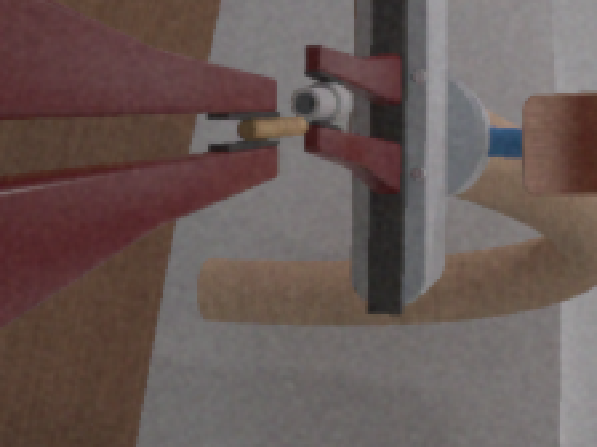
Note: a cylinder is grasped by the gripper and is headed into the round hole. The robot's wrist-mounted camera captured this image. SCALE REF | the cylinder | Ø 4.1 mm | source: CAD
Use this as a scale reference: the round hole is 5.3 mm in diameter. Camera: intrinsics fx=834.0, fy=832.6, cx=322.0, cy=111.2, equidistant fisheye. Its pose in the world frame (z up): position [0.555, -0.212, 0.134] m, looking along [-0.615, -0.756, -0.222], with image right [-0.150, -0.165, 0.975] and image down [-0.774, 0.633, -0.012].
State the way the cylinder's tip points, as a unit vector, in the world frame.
[-0.63, -0.77, 0.03]

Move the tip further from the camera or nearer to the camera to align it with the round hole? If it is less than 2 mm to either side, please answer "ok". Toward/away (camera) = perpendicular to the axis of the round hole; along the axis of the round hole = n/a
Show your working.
Tip at (299, 126), round hole at (305, 103)
Gap along the axis ≈ 8.4 mm
Pushed straight in, it lands at (309, 125)
Its miss has a component of 3.7 px nearer to the camera
Scale that way ≈ 4.15 px/mm
Offset = 3.7 / 4.15 = 0.9 mm
So: ok

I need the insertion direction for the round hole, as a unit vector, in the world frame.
[-0.62, -0.78, 0.04]

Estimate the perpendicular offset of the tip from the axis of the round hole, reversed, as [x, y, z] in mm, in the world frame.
[3.9, -3.2, -1.1]
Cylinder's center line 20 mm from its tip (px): (271, 128)
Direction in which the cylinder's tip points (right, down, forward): [0.25, 0.00, 0.97]
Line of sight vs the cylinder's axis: 16°
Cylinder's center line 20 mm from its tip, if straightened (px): (269, 129)
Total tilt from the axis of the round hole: 1°
